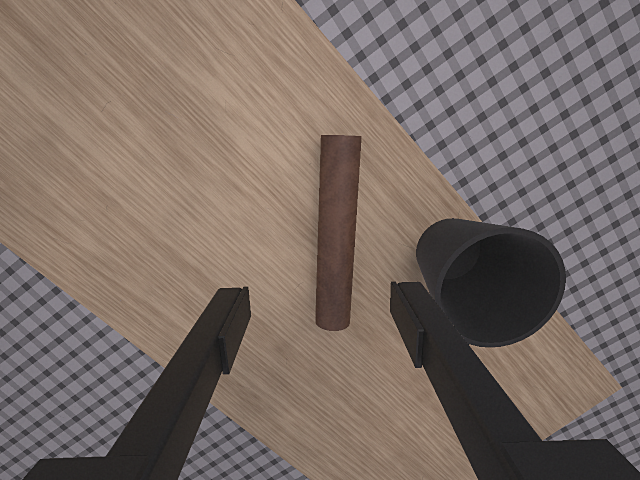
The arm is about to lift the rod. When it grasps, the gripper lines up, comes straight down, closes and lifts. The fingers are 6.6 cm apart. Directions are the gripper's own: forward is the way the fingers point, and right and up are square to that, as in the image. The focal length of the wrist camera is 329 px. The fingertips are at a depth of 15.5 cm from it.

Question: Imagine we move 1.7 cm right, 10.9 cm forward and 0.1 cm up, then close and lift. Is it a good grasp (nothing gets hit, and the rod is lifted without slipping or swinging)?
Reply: Yes

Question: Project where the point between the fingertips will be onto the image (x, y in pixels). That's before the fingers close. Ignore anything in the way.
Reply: [339, 234]

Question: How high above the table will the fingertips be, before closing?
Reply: 1.7 cm

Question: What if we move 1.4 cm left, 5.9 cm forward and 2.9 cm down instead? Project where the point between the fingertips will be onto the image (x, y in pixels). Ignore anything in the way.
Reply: [299, 299]

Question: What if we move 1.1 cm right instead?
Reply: [343, 298]

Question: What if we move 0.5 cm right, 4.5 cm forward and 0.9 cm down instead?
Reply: [327, 278]

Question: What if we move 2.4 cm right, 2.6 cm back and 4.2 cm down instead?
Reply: [380, 411]
